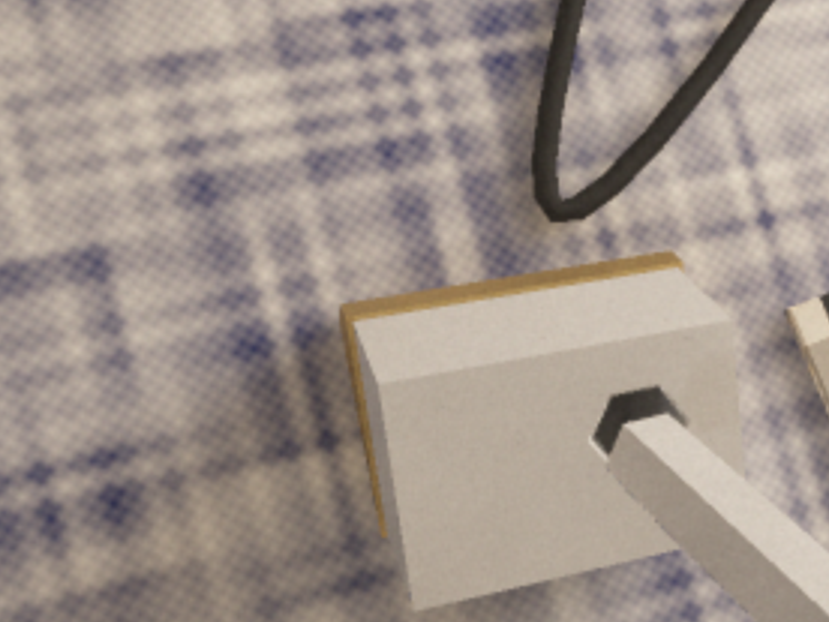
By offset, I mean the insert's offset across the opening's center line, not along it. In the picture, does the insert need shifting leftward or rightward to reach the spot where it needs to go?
It needs shifting rightward.

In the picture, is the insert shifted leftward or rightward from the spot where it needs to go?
It's shifted leftward.

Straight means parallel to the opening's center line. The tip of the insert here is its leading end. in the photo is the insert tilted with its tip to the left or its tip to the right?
left

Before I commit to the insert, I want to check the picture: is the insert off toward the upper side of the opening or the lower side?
It's off toward the upper side in the picture.

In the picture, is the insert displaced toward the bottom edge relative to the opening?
No
